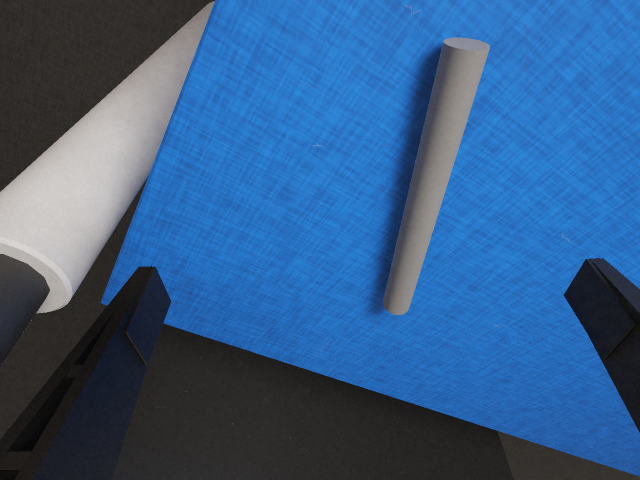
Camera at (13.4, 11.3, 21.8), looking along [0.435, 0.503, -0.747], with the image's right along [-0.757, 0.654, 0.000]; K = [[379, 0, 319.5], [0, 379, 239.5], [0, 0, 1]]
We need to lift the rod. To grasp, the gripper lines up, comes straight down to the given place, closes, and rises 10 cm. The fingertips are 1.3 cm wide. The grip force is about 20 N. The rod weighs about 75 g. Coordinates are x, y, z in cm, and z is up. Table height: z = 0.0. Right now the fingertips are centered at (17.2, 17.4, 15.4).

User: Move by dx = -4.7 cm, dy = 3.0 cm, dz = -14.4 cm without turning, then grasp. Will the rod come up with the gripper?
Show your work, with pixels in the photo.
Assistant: Open fingertips: (349, 66) and (548, 61)
Their height above the table: 1.0 cm
Way in: clear.
The fingers overlap it by 1.3 cm from their tips.
Width at the pads: 2.2 cm
Once gripped, the pads press on it head-on.
Weight: about 75 g
Center of mass: (421, 208), 9.3 cm horizontally from the middle of where it's gripped
The pads can hold that.
Answer: Yes.

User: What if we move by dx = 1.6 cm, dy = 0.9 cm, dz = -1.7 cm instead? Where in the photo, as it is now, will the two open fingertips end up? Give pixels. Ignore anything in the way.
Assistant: (175, 280) and (502, 274)

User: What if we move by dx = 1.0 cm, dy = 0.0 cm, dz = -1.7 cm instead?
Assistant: (161, 257) and (508, 251)
